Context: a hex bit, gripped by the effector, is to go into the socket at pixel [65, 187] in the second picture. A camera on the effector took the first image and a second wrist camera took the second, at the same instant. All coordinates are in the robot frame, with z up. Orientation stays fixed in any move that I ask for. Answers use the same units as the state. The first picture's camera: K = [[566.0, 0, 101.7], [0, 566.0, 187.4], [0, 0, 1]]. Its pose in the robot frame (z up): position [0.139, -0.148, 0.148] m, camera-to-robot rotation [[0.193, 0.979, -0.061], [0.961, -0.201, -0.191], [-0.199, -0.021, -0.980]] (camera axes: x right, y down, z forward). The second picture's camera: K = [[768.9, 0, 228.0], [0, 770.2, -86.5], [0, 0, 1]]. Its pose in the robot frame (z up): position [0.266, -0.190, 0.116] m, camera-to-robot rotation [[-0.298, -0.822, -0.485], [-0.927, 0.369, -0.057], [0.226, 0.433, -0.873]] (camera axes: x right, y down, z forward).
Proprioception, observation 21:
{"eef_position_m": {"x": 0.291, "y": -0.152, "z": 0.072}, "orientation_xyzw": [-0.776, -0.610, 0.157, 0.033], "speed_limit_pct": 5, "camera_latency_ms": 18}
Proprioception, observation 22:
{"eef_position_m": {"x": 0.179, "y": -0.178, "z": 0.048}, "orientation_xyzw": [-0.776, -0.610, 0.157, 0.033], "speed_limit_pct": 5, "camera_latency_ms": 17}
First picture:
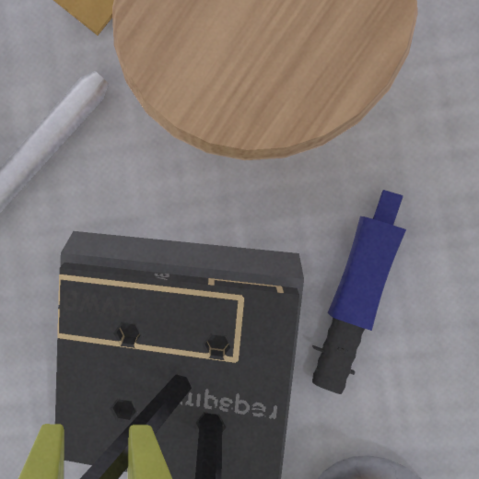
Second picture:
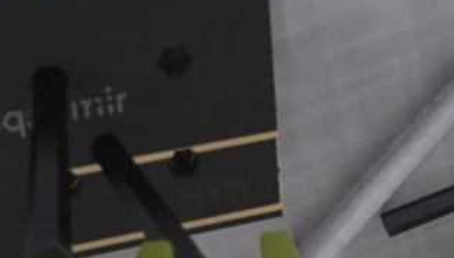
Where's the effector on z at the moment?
0.048
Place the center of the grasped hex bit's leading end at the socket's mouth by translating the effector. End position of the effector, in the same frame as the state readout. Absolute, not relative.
{"x": 0.172, "y": -0.168, "z": 0.046}
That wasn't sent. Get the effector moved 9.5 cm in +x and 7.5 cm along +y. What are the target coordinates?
{"x": 0.274, "y": -0.103, "z": 0.048}
